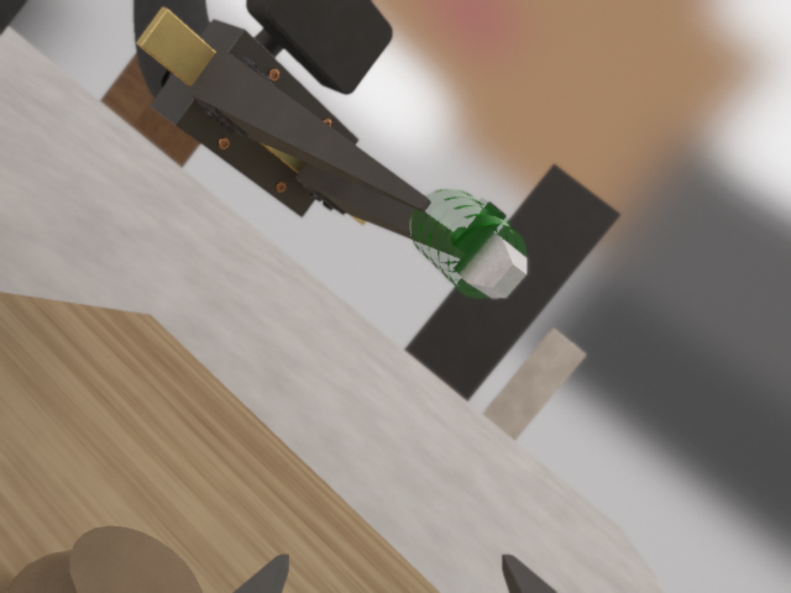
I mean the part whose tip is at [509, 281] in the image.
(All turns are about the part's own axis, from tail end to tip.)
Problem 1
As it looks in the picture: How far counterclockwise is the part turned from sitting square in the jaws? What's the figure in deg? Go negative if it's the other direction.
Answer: +5
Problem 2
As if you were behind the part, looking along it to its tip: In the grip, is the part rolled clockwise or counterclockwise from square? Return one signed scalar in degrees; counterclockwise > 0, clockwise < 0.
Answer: -5
